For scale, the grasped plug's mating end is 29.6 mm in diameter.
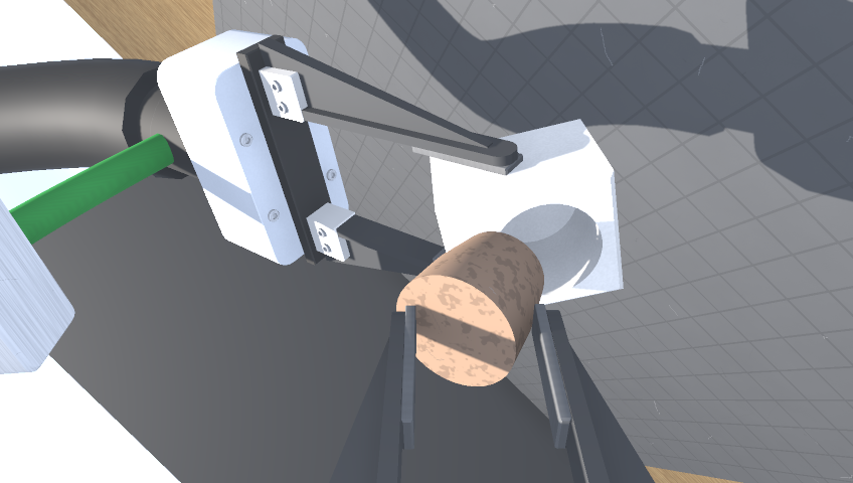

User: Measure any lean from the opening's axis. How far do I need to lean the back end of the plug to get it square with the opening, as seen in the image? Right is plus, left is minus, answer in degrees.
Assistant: 29°
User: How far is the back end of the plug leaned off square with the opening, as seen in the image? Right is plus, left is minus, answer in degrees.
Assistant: -29°
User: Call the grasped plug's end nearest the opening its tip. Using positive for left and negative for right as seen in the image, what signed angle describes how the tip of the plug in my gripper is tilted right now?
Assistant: -29°
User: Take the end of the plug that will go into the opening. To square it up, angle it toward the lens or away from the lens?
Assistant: Toward the lens
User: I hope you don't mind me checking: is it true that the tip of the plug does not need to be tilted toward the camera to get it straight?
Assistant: No
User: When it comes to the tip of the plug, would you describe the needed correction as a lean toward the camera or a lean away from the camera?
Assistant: Toward
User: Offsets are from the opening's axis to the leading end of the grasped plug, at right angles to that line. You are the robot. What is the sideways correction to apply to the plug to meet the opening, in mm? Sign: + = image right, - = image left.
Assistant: +13.7 mm
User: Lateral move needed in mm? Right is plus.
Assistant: 13.7 mm
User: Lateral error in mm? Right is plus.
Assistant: -13.7 mm
